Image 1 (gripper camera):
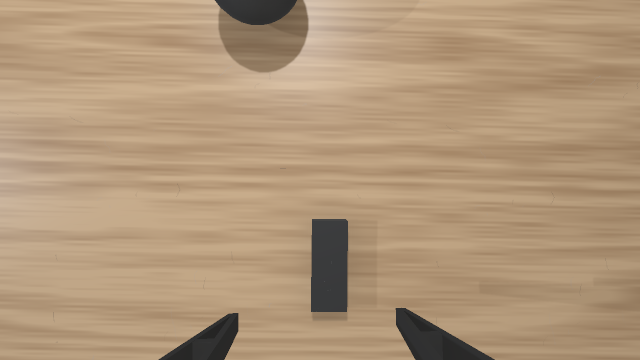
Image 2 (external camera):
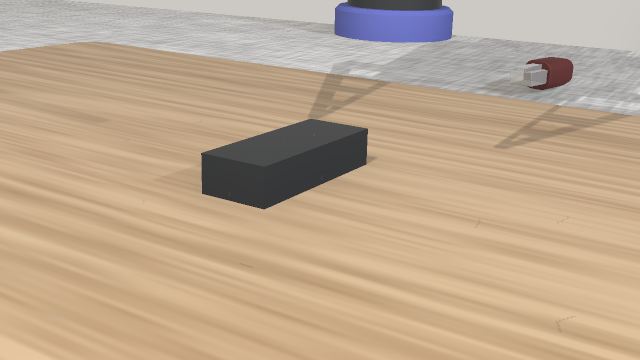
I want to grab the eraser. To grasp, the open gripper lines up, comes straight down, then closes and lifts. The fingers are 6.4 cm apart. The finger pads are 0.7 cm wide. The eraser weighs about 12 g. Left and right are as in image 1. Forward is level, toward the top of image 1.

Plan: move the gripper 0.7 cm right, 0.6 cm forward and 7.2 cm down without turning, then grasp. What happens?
It's held firmly, and lifts cleanly.
